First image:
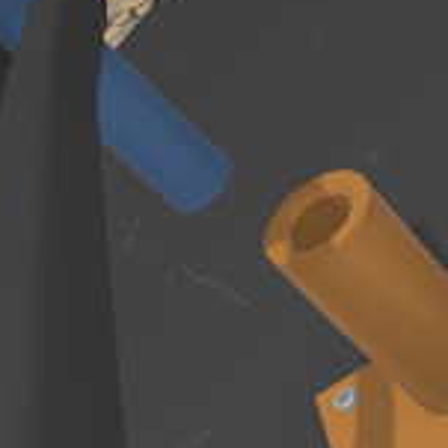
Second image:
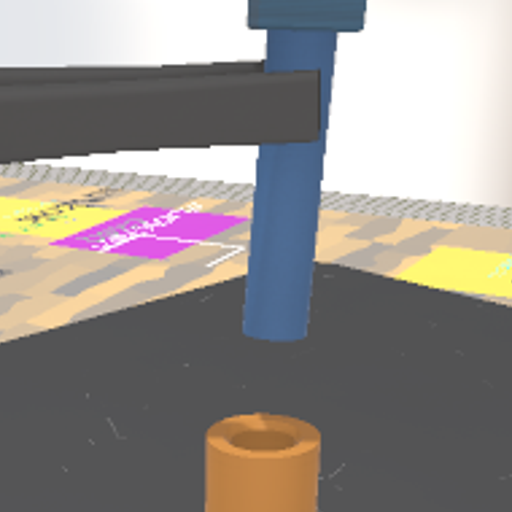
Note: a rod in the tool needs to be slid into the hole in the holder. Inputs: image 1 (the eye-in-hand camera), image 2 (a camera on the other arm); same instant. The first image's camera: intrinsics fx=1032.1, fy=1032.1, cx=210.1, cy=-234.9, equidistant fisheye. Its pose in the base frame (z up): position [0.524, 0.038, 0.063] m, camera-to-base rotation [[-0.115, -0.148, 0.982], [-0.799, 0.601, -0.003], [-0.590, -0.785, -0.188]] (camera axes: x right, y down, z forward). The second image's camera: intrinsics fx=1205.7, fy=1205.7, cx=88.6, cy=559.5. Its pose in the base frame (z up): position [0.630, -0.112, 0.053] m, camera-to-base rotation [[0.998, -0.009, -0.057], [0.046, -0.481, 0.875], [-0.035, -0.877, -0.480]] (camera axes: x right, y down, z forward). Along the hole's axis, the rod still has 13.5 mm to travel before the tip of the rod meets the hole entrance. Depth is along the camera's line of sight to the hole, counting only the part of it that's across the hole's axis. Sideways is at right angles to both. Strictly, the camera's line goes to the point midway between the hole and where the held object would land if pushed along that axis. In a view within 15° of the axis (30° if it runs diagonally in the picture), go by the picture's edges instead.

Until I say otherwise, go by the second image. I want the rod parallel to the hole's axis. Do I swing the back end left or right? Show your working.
Bottom at (274, 333)
30 mm back along its center line: (293, 133)
If it were straight, that would be at (282, 135)
The difference has a component of 10.9 px right
At about 6.87 px/mm, that's 10.9 / 6.87 = 1.6 mm
Its back end leans asin(1.6 / 30) = 3° that way, so its bottom points left
So: left
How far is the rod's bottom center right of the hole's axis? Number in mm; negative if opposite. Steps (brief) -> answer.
Bottom at (274, 333), hole at (263, 435)
Gap along the axis ≈ 13.5 mm
Pushed straight in, it lands at (271, 413)
Its miss has a component of 7.1 px right
Scale that way ≈ 6.3 px/mm
Offset = 7.1 / 6.3 = 1.1 mm
So: 1.1
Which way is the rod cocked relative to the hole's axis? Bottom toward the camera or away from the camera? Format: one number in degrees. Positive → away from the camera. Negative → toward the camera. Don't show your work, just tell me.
-5
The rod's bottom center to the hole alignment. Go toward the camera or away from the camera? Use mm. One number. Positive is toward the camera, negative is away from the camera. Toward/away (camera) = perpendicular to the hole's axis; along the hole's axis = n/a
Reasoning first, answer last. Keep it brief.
The second image: bottom at (274, 333), hole at (263, 435)
The first image: bottom at (205, 186), hole at (315, 217)
Let g be the gap along the axis, d the offset away from the second image's camera, and s the offset to the right in the second image
s ≈ 1.1 mm
In the second image it looks 16.1 mm out along the axis: 0.92 g + 0.39 d = 16.1
In the first image it looks -8.6 mm across the axis (right is positive): -0.95 d + 0.3 s = -8.6
Solving: g = 13.5 mm, d = 9.4 mm
So: 9.4
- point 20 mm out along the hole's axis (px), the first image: (233, 126)
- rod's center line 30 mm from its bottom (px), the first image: (53, 42)
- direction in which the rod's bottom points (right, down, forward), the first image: [0.66, 0.74, 0.13]
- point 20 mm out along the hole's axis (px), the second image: (267, 311)
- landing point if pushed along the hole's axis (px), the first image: (261, 244)
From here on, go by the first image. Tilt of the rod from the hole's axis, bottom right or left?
right
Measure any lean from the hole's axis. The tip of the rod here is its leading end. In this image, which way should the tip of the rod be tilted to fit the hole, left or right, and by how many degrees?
Left, 4 degrees
